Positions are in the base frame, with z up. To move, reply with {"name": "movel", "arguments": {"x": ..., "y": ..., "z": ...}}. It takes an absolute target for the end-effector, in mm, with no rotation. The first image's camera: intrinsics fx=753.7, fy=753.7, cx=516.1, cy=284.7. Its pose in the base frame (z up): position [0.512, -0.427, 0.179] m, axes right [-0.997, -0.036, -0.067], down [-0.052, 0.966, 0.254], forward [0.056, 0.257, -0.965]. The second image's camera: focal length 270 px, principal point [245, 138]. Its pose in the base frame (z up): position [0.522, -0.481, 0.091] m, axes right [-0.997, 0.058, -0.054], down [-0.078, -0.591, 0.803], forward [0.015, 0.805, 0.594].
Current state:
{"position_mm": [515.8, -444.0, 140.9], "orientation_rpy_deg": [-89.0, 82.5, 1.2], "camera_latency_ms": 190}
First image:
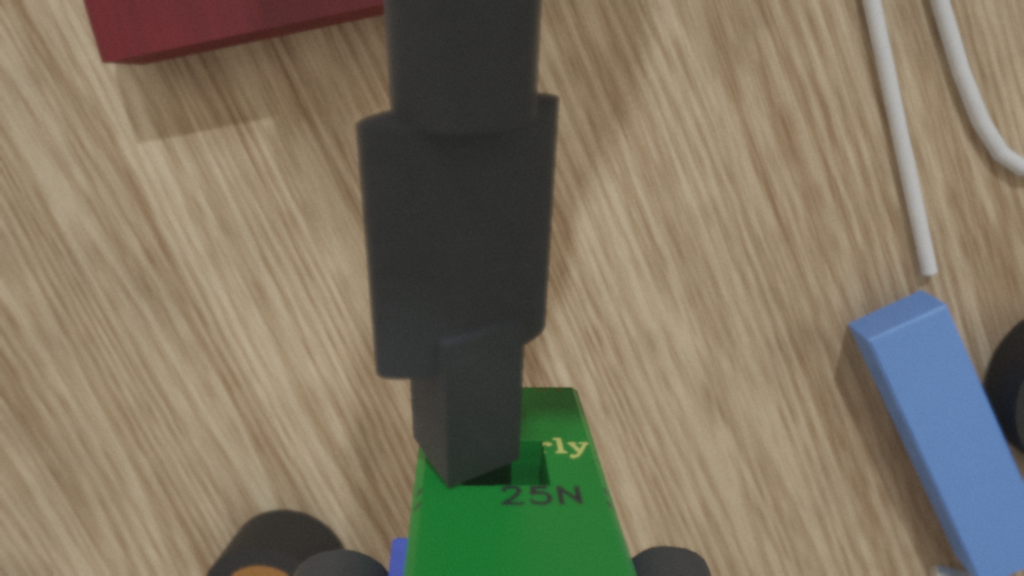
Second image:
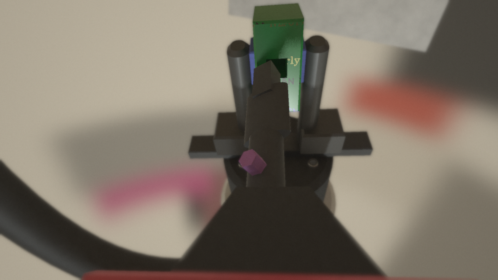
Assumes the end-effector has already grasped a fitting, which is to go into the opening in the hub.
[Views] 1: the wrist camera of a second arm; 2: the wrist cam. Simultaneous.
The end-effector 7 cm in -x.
{"name": "movel", "arguments": {"x": 445.8, "y": -444.0, "z": 140.9}}

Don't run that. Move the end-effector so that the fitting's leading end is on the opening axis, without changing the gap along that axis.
{"name": "movel", "arguments": {"x": 512.7, "y": -444.0, "z": 140.5}}
